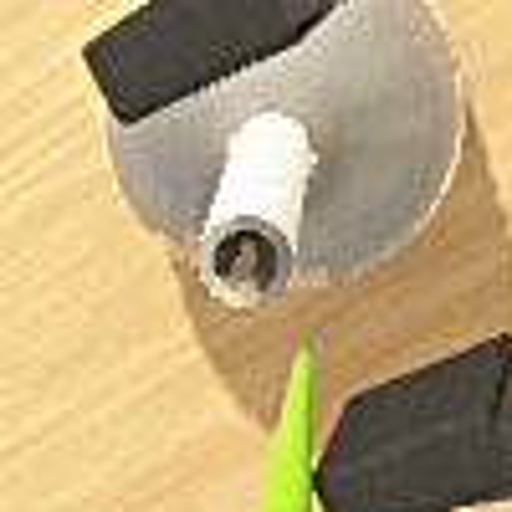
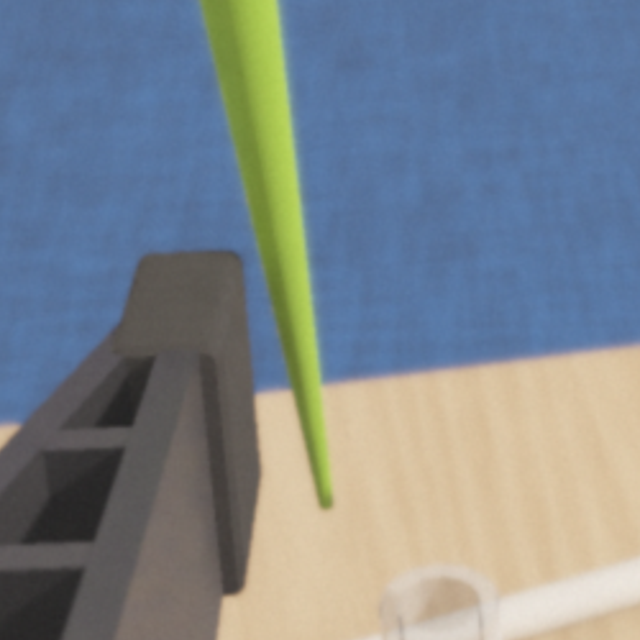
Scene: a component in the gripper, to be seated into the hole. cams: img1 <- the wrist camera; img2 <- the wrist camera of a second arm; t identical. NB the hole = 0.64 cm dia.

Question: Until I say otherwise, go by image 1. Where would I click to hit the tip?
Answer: x=304, y=353
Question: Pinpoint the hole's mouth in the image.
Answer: x=245, y=261
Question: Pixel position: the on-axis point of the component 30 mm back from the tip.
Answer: x=286, y=495
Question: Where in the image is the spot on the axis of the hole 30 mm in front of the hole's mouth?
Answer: x=222, y=355
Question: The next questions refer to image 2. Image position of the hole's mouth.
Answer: x=439, y=603
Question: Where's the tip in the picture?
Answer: x=326, y=506
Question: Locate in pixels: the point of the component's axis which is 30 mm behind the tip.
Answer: x=262, y=139
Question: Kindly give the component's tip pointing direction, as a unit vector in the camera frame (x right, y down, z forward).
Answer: [0.13, 0.82, 0.55]
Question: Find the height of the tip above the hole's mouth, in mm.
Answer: 12.6 mm
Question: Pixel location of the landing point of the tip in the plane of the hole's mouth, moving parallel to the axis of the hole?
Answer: x=341, y=635
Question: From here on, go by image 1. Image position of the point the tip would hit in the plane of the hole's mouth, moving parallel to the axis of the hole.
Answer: x=308, y=314
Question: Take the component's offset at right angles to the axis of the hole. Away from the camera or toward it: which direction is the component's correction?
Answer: Toward the camera.
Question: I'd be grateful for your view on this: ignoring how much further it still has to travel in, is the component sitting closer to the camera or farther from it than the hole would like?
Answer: farther
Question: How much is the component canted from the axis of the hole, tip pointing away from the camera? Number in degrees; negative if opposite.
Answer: -4
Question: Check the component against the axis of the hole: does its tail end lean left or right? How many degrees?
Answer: 0°
